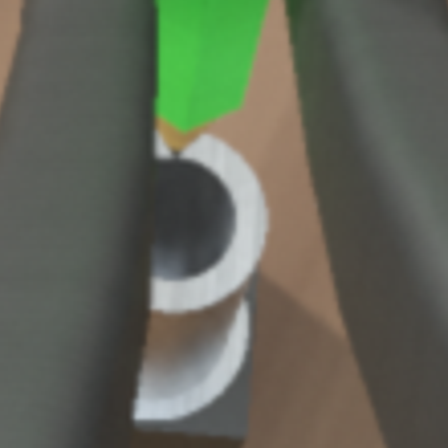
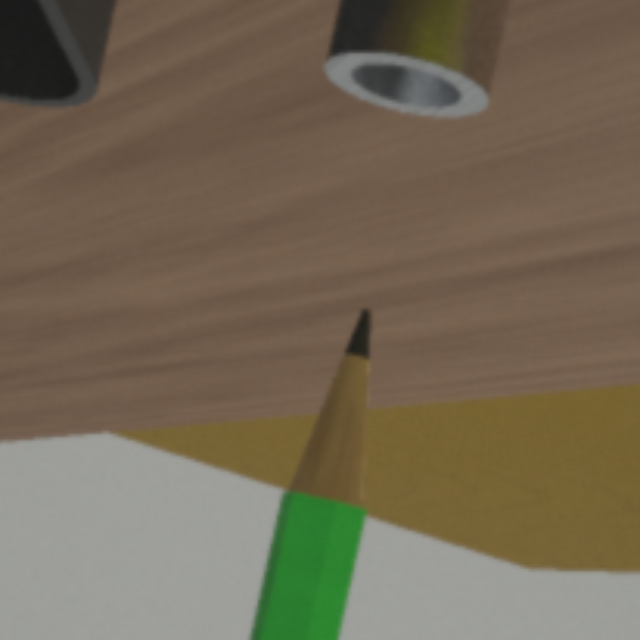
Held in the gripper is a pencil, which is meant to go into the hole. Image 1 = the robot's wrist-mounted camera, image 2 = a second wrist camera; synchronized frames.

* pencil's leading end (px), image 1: (175, 151)
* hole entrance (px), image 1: (172, 217)
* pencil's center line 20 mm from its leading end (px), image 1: (190, 63)
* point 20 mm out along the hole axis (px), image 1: (186, 149)
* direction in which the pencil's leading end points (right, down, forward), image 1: [-0.04, 0.37, 0.93]
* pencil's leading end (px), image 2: (366, 310)
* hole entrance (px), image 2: (406, 86)
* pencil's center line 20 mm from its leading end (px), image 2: (320, 519)
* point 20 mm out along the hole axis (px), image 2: (359, 293)
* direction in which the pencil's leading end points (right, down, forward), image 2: [0.22, -0.98, 0.01]
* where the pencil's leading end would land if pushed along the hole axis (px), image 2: (416, 87)
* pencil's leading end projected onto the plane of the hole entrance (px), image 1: (162, 224)
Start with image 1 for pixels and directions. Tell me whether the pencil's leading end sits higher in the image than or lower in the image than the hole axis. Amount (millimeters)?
1 mm lower
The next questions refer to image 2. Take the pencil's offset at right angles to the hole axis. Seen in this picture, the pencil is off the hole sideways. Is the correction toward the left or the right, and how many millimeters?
Toward the left, 1 mm
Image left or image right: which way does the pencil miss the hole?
Image right
